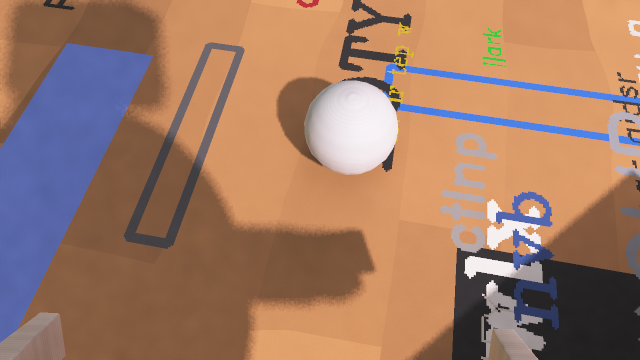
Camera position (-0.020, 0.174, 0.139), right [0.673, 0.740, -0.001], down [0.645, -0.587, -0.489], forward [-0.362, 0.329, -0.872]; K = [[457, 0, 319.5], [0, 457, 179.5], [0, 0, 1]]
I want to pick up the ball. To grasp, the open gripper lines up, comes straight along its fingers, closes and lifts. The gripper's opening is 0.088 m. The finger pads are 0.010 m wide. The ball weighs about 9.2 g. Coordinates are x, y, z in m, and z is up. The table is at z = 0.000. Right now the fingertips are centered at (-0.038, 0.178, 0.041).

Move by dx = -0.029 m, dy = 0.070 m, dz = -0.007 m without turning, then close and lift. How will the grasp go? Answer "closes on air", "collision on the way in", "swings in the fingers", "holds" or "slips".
closes on air

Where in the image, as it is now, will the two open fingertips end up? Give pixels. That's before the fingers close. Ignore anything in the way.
(246, 97) and (549, 105)

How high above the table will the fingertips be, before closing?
0.034 m
